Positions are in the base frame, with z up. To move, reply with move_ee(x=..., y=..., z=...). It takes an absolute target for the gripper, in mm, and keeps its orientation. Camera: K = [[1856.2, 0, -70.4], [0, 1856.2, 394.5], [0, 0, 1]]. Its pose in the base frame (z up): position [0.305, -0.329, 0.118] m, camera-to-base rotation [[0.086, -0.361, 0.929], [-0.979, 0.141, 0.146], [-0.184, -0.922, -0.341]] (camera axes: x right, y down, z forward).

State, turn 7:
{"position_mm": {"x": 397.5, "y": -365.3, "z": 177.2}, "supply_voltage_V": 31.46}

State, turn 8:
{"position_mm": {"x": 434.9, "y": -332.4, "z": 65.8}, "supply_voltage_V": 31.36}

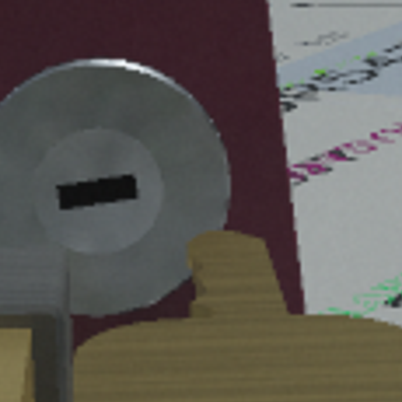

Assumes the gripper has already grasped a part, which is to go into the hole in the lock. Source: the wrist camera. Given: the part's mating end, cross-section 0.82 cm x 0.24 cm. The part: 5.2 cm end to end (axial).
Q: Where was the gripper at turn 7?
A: {"x": 397.5, "y": -365.3, "z": 177.2}
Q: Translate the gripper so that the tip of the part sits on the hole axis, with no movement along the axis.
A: move_ee(x=434.9, y=-320.9, z=65.3)
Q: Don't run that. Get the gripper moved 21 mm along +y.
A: move_ee(x=434.9, y=-311.4, z=65.8)
